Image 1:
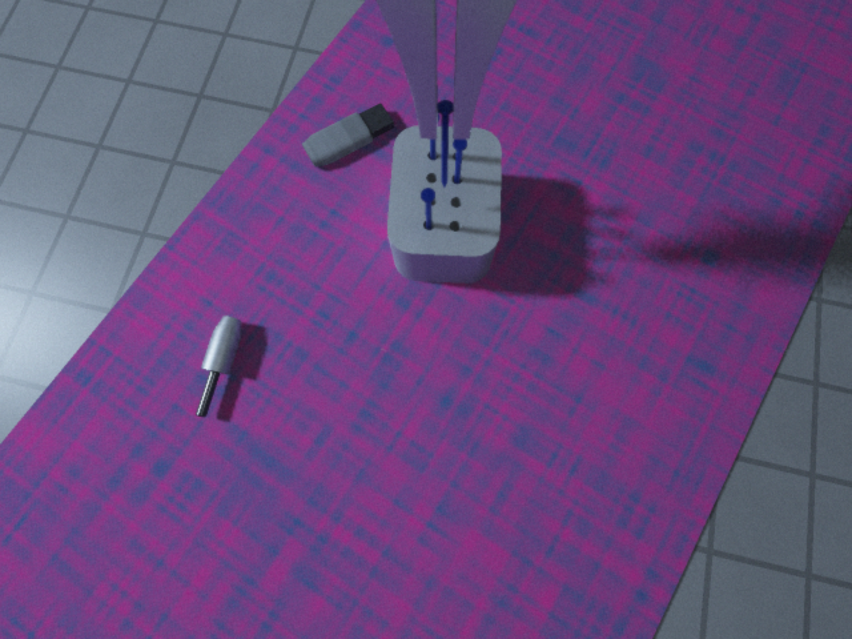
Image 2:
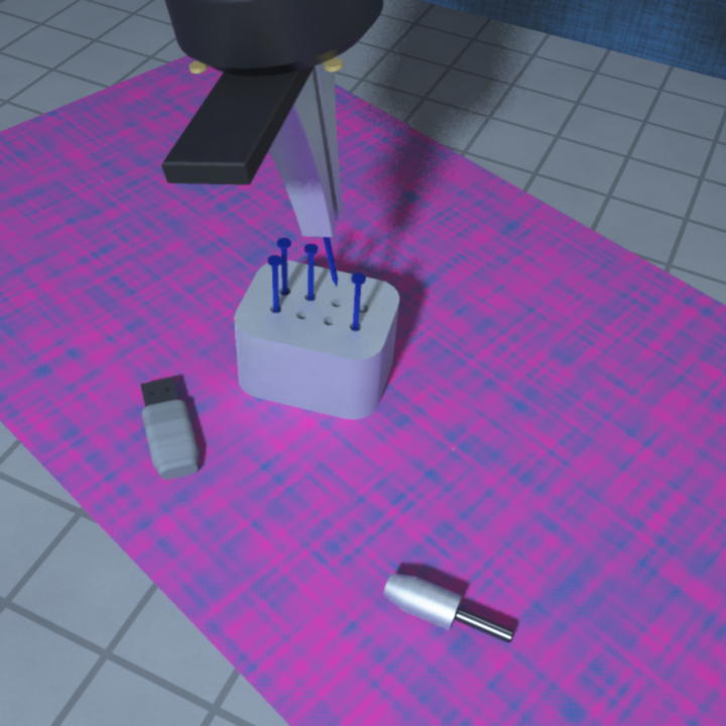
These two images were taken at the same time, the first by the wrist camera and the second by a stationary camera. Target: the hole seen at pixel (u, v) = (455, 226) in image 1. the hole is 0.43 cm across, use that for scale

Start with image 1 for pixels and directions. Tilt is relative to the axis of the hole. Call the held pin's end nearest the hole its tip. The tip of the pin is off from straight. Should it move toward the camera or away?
away
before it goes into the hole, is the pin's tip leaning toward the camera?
yes
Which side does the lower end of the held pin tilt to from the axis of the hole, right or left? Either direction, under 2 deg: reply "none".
none
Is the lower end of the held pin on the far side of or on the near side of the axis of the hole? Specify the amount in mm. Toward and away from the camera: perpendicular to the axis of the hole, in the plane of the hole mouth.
9 mm to the far side
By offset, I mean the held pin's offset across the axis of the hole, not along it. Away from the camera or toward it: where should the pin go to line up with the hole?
Toward it
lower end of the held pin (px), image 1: [444, 187]
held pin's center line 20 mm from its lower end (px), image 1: [444, 144]
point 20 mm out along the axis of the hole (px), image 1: [457, 199]
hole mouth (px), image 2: [362, 308]
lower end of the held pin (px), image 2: [336, 286]
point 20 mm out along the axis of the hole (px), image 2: [365, 265]
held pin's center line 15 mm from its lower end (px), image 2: [329, 252]
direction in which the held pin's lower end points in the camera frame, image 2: [0.14, 0.70, 0.70]
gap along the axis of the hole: 12 mm
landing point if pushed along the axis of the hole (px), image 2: [335, 311]
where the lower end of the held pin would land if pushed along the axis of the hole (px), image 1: [443, 204]
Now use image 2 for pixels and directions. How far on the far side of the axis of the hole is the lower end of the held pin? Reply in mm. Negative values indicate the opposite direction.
-2
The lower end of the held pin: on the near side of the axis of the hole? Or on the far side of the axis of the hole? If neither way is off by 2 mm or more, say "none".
near side
